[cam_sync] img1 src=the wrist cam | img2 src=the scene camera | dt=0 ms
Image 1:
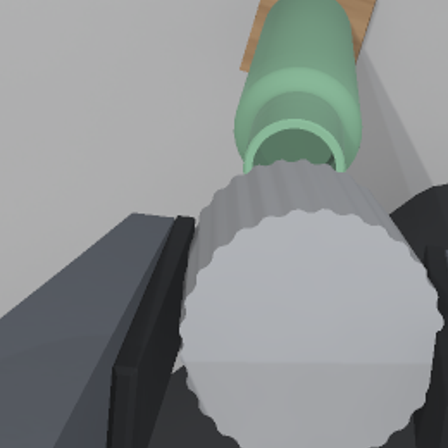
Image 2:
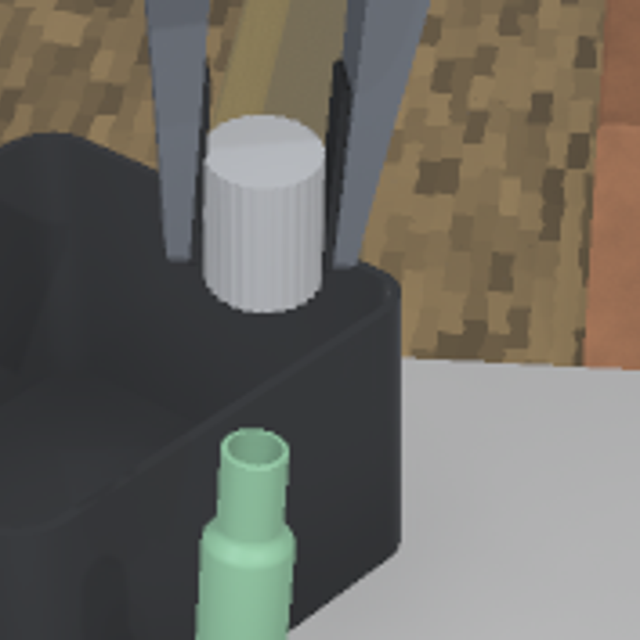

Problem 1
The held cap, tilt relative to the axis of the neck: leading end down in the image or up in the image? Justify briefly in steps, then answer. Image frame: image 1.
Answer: Leading end at (292, 264)
20 mm back along its center line: (309, 326)
If it were straight, that would be at (286, 352)
The difference has a component of 25.6 px up in the image
At about 12.82 px/mm, that's 25.6 / 12.82 = 2.0 mm
Its tail end leans asin(2.0 / 20) = 6° that way, so its leading end points down in the image
Final answer: Down
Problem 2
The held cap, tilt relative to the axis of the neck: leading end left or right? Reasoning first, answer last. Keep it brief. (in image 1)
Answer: Leading end at (292, 264)
20 mm back along its center line: (309, 326)
If it were straight, that would be at (286, 352)
The difference has a component of 23.0 px right
At about 13.69 px/mm, that's 23.0 / 13.69 = 1.7 mm
Its tail end leans asin(1.7 / 20) = 5° that way, so its leading end points left
Final answer: Left
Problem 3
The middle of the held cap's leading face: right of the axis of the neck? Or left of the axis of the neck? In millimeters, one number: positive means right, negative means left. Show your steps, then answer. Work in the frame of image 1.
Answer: Leading end at (292, 264), neck at (294, 169)
Gap along the axis ≈ 33.5 mm
Pushed straight on, it lands at (300, 168)
Its miss has a component of 6.3 px right
Scale that way ≈ 8.91 px/mm
Offset = 6.3 / 8.91 = 0.7 mm
Final answer: +0.7
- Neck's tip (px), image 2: (255, 448)
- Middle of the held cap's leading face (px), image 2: (263, 275)
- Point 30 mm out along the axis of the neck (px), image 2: (266, 293)
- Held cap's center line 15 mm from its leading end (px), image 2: (263, 196)
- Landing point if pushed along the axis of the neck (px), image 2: (251, 448)
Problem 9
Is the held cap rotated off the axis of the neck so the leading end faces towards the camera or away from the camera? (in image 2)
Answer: Away
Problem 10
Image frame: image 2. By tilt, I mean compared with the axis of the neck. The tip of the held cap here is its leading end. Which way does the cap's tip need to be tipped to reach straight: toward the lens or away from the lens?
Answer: Toward the lens, by 7°.
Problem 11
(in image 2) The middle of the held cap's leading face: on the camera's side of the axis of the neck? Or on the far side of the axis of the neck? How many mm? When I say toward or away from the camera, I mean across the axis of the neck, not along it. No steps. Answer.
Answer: 0.3 mm to the camera's side
